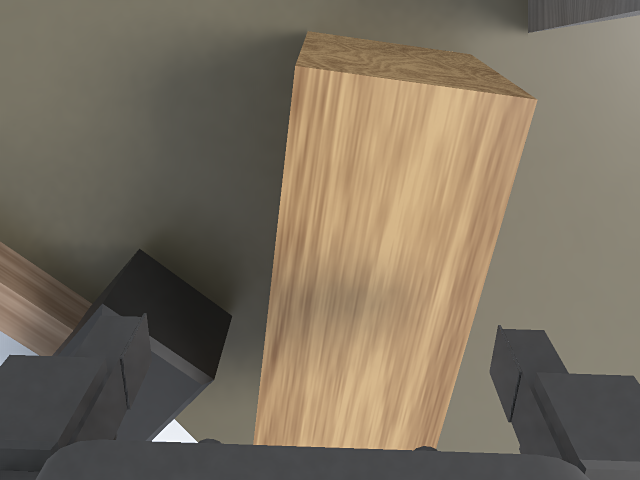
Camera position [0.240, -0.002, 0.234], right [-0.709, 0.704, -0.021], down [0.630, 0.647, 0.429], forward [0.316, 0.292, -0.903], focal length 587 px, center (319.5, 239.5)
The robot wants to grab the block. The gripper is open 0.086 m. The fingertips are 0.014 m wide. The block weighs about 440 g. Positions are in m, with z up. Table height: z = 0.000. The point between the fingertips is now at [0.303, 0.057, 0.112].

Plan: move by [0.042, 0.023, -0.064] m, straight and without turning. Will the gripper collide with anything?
Yes.

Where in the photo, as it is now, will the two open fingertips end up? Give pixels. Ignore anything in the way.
[176, 340] and [401, 347]

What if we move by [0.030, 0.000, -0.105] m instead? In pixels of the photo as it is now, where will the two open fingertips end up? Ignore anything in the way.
[175, 235] and [376, 241]

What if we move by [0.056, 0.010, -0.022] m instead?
[86, 417] and [355, 427]

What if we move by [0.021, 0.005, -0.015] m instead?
[131, 359] and [430, 369]

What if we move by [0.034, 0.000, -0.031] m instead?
[110, 342] and [383, 352]

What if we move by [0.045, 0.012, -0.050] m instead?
[137, 349] and [378, 357]

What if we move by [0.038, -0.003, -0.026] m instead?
[89, 353] and [366, 362]

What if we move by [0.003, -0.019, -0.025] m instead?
[114, 250] and [419, 260]
